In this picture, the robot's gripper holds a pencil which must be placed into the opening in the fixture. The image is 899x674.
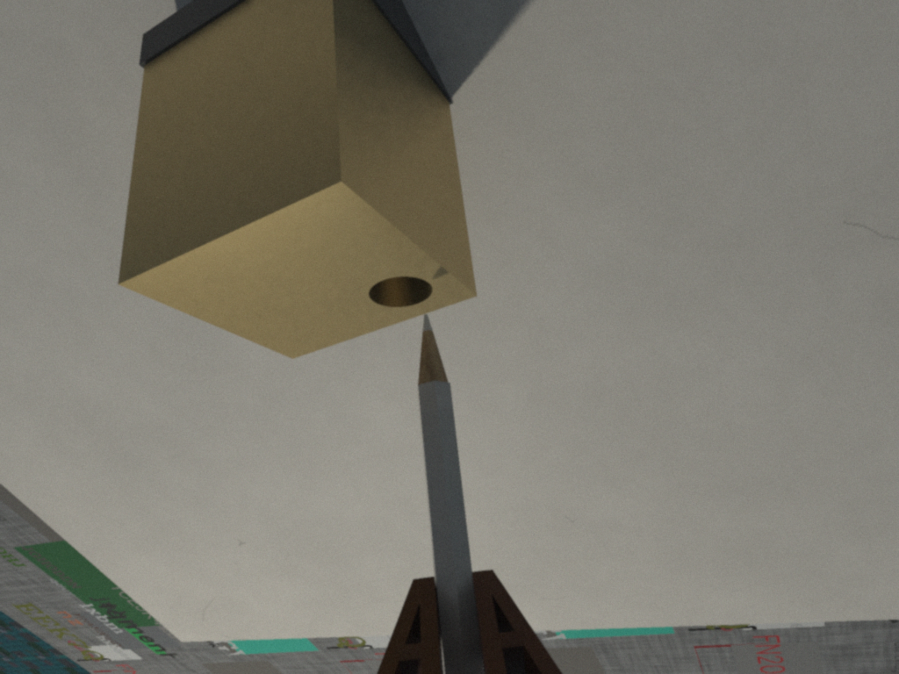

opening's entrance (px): (400, 292)
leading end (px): (425, 315)
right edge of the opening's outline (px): (432, 289)
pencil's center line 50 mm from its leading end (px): (453, 582)
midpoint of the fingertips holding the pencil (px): (454, 587)
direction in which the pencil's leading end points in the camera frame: [-0.11, -0.90, 0.41]
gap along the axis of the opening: 6.6 mm
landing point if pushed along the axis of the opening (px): (422, 286)
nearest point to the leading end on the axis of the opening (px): (403, 321)
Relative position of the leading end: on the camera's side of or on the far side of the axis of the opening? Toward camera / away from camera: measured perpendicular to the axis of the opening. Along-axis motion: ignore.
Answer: camera's side
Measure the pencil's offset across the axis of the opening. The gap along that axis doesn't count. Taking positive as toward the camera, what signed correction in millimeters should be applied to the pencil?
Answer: -1.9 mm
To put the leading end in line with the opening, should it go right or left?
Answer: left
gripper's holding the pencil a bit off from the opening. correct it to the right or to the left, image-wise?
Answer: to the left
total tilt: 0 degrees
